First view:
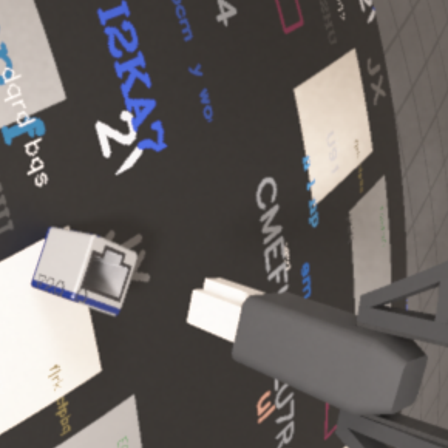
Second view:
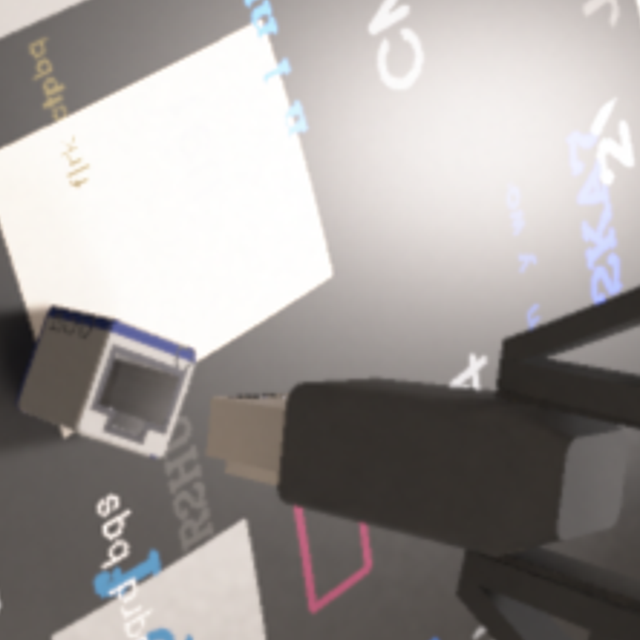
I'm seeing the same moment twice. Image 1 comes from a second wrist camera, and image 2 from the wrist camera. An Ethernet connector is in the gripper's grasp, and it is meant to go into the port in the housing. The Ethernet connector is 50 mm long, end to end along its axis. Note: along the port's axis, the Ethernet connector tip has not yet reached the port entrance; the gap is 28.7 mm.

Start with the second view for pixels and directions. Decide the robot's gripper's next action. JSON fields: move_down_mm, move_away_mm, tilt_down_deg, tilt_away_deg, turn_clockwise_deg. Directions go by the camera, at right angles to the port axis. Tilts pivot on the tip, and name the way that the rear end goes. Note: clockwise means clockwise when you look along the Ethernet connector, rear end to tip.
{"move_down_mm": -0.1, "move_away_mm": 4.5, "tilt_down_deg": 4, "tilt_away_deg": -1, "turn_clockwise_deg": 16}
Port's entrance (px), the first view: [106, 276]
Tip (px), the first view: [207, 304]
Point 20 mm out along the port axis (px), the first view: [166, 292]
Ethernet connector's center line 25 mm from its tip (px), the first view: [299, 340]
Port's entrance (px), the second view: [139, 390]
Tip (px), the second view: [243, 423]
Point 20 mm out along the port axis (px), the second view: [226, 417]
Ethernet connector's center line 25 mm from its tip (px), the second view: [397, 451]
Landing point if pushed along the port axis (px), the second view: [114, 383]
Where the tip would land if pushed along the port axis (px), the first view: [119, 280]

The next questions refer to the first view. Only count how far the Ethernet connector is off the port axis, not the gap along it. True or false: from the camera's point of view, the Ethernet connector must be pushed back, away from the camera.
False

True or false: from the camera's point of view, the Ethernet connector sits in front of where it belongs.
False
